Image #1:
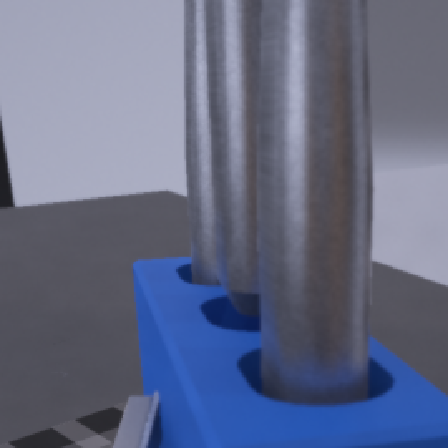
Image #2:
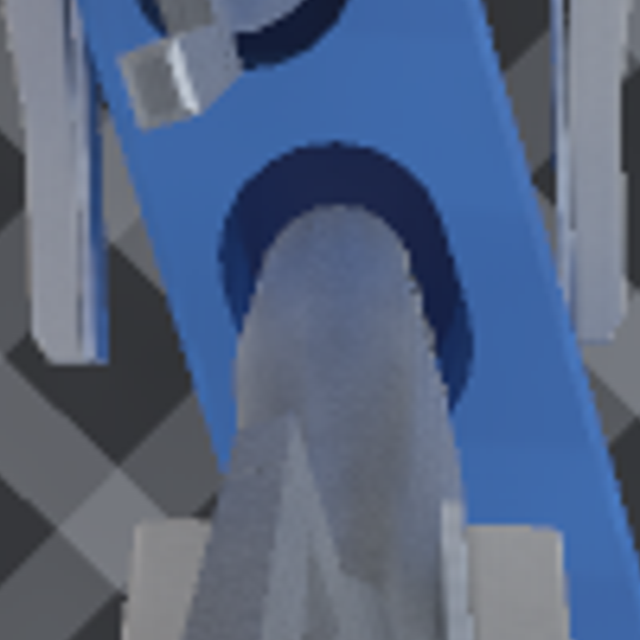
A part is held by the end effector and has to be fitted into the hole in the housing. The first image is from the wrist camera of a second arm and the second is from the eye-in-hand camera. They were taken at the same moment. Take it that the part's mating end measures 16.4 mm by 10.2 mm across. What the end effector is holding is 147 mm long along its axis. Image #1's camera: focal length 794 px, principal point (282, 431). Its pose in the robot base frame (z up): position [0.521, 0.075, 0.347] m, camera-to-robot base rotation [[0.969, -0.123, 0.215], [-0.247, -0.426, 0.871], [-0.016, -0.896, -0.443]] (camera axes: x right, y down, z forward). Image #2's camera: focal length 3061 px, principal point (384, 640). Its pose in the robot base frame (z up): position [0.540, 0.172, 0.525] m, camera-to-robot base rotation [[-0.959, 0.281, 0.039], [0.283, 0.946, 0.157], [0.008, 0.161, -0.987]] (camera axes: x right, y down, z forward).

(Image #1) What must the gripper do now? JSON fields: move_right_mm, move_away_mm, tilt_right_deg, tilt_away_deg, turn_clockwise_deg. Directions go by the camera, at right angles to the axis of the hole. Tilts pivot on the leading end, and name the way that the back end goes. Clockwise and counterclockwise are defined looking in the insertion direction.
{"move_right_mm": 0.2, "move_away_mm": -1.2, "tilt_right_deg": 0, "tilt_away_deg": 0, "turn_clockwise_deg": 0}
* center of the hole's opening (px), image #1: (258, 310)
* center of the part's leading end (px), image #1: (256, 307)
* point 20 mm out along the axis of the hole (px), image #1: (254, 164)
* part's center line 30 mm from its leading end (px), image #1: (250, 81)
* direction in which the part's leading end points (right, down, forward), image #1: [0.01, 0.92, 0.39]
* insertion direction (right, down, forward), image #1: [0.01, 0.92, 0.39]
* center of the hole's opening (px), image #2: (346, 301)
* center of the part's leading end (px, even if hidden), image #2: (351, 318)
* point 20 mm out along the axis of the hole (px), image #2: (345, 336)
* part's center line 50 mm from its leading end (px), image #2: (348, 424)
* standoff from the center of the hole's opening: 0.0002 m
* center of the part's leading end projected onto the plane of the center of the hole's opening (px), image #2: (351, 318)
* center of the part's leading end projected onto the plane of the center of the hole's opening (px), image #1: (256, 308)
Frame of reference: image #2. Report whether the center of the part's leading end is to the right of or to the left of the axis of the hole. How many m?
right, 0.0003 m
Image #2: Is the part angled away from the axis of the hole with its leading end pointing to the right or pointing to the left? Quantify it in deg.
0 degrees
